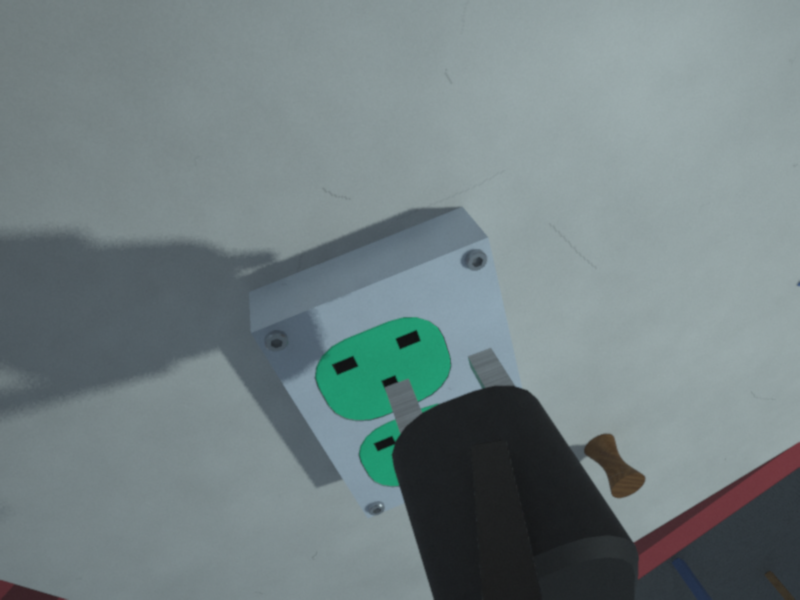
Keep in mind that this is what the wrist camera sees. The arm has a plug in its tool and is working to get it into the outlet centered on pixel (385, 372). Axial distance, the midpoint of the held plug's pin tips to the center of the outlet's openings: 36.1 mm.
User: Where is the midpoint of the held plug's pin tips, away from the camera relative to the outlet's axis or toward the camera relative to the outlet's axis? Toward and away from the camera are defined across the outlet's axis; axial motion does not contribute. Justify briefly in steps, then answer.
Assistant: Leading end at (446, 396), outlet at (385, 372)
Gap along the axis ≈ 36.1 mm
Pushed straight in, it lands at (410, 317)
Its miss has a component of 41.4 px toward the camera
Scale that way ≈ 2.32 px/mm
Offset = 41.4 / 2.32 = 17.8 mm
Answer: toward
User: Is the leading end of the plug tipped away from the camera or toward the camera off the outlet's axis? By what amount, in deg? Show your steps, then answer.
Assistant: If it were straight, the plug would be seen about 48° from end-on
It's seen about 47° from end-on
Its rear end leans 48 - 47 = 1° toward the camera, so its leading end points away from the camera
Answer: 1 degree away
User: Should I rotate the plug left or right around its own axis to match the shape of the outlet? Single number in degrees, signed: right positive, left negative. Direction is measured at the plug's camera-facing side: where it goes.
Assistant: -3
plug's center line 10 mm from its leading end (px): (459, 424)
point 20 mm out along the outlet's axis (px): (400, 415)
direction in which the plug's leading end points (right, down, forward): [-0.25, -0.53, 0.81]
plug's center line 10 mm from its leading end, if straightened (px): (459, 425)
